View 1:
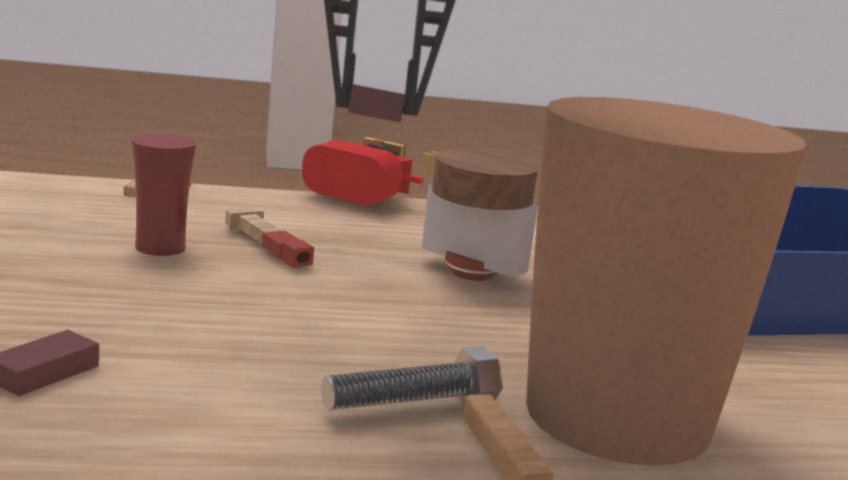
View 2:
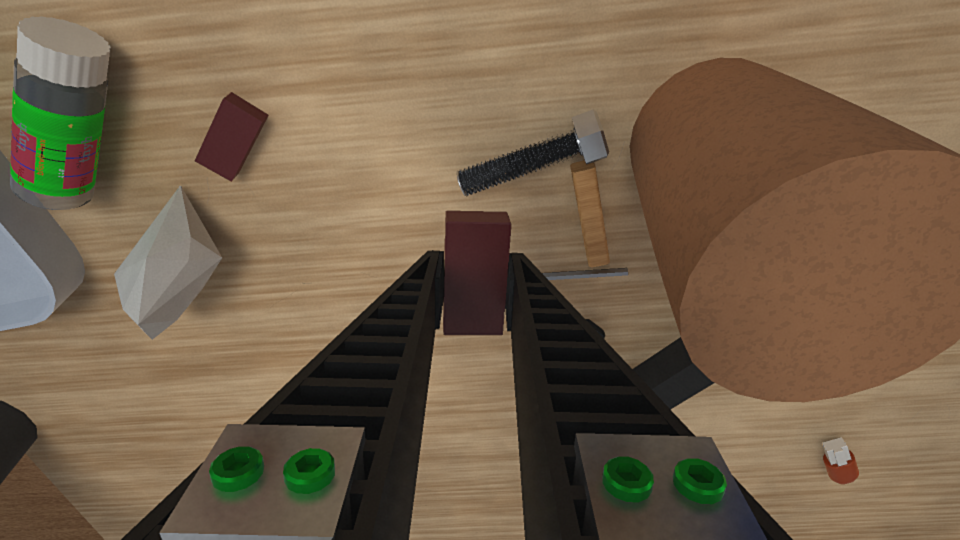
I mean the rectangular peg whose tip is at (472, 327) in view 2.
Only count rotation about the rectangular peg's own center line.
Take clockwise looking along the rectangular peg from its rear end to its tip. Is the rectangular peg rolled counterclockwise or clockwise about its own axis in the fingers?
Counterclockwise

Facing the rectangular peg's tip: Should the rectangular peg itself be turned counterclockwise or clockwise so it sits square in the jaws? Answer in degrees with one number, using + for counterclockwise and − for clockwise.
+5

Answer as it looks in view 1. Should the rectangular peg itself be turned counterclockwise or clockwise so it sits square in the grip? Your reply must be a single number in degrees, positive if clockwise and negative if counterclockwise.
-5

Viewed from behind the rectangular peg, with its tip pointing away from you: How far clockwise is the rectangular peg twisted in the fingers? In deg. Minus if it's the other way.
-5
